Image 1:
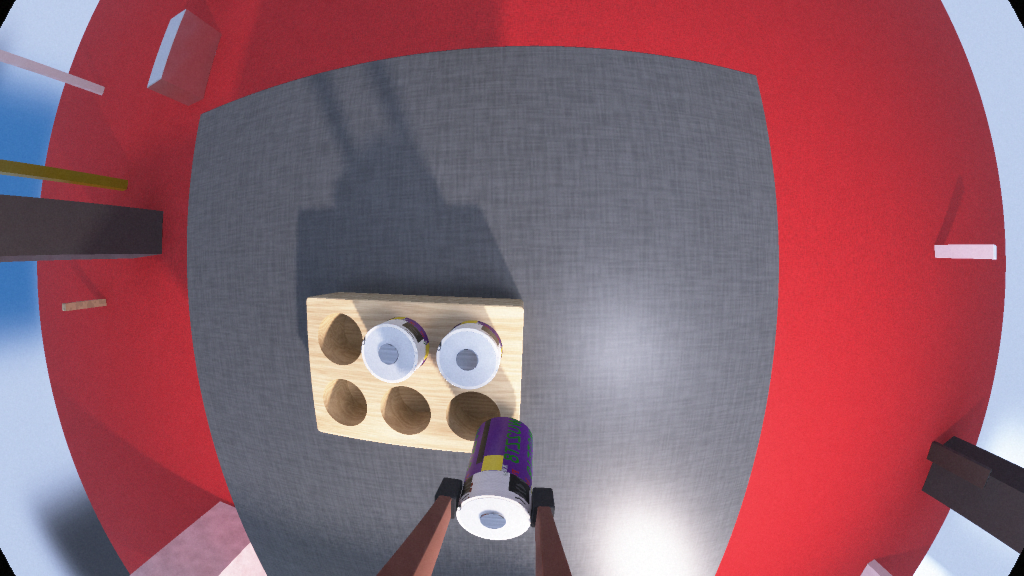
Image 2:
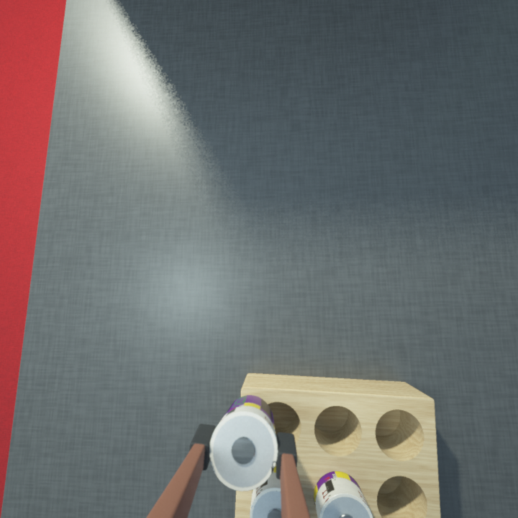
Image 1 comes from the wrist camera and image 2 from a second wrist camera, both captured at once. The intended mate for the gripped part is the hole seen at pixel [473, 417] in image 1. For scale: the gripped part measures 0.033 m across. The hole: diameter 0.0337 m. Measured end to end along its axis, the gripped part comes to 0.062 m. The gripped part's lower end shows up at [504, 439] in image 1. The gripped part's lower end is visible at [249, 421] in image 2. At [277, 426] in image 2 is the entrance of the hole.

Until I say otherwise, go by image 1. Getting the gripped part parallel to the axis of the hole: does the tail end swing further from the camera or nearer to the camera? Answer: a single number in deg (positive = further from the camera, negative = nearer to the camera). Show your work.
If it were straight, the gripped part would be seen about 28° from end-on
It's seen about 38° from end-on
Its tail end leans 38 - 28 = 10° further from the camera, so its leading end points nearer to the camera
Answer: -10

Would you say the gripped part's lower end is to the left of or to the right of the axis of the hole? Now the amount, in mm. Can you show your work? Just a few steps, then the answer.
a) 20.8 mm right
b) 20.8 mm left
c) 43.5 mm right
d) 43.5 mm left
Leading end at [504, 439], hole at [473, 417]
Gap along the axis ≈ 13.0 mm
Pushed straight in, it lands at [505, 429]
Its miss has a component of 34.3 px to the right
Scale that way ≈ 1.65 px/mm
Offset = 34.3 / 1.65 = 20.8 mm
Answer: a

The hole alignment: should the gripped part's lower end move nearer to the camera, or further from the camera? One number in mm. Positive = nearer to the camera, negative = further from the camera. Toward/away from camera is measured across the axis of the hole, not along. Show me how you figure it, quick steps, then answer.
Image 1: leading end at [504, 439], hole at [473, 417]
Image 2: leading end at [249, 421], hole at [277, 426]
Let g be the gap along the axis, d the offset away from image 1's camera, and s the offset to the right in image 1
s ≈ 20.8 mm
In image 1 it looks 7.1 mm out along the axis: 0.43 g + 0.9 d - 0.1 s = 7.1
In image 2 it looks -3.0 mm out along the axis: 0.37 g - 0.9 d - 0.21 s = -3.0
Solving: g = 13.2 mm, d = 3.9 mm
Answer: 3.9
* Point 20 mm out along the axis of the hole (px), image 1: [468, 431]
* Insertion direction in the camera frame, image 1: [0.03, -0.06, 1.00]
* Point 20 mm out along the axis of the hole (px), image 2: [278, 439]
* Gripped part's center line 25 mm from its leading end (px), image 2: [247, 430]
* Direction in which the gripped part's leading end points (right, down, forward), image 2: [0.02, 0.33, 0.95]
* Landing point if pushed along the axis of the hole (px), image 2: [251, 413]

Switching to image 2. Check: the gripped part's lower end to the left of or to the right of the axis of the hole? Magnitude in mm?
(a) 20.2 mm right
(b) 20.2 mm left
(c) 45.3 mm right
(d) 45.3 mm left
b

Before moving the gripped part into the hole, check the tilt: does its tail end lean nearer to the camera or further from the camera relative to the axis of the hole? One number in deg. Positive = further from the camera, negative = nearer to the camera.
-10

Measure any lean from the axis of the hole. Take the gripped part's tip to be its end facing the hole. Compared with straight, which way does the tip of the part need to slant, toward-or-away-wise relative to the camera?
Toward the camera
